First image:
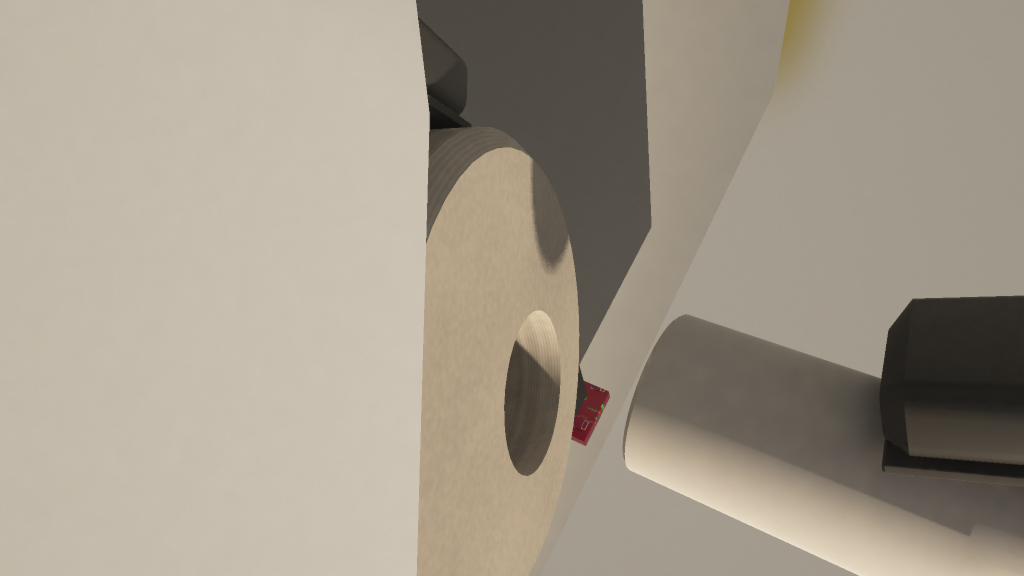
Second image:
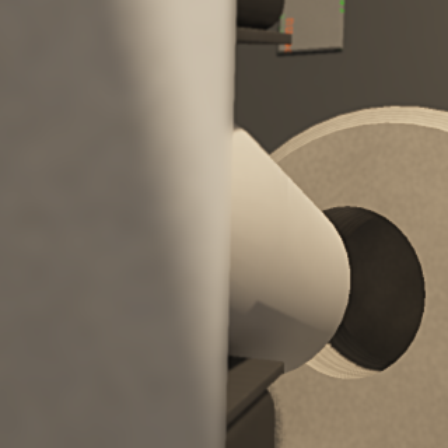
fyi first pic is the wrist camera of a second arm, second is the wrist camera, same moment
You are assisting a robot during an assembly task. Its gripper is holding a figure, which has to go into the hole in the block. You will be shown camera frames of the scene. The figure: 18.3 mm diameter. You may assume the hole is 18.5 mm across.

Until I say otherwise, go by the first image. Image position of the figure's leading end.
[656, 390]

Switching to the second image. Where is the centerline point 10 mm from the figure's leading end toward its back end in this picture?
[233, 267]

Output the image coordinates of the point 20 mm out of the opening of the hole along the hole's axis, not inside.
[258, 299]

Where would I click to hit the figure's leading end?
[261, 282]

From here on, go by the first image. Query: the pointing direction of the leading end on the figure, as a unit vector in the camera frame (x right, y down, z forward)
[-0.84, -0.30, 0.46]

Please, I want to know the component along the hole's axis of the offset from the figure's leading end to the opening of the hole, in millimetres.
13.0 mm

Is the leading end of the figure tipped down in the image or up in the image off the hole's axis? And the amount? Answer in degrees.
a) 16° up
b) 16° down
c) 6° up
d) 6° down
a

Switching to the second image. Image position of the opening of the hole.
[346, 290]

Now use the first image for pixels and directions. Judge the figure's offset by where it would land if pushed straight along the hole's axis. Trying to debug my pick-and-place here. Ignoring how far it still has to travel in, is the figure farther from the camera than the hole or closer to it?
Farther

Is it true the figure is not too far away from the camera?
No

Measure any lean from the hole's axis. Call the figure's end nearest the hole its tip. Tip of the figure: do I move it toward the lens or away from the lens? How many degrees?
Toward the lens, 4°

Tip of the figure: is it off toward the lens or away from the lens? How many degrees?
Away from the lens, 4°

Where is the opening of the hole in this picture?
[535, 391]

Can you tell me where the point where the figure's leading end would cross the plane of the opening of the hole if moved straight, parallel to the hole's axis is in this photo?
[546, 380]

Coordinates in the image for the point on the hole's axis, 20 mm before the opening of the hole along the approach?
[719, 409]

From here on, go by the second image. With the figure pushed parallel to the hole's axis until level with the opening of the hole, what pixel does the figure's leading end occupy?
[316, 278]

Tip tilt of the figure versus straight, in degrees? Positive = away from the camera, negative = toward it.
+15°

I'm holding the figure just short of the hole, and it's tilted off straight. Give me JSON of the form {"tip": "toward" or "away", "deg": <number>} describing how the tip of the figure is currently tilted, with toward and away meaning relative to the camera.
{"tip": "away", "deg": 15}
